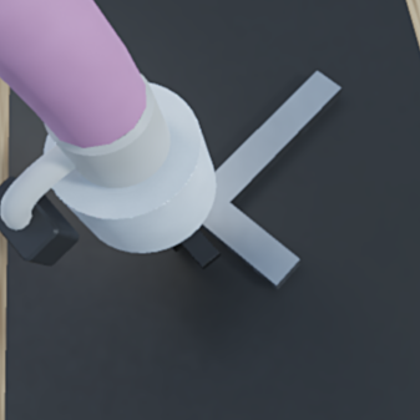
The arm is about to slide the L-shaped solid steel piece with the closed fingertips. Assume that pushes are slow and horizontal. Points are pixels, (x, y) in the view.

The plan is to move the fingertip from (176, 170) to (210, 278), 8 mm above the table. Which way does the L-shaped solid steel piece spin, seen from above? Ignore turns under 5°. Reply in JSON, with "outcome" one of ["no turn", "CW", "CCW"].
{"outcome": "CCW"}
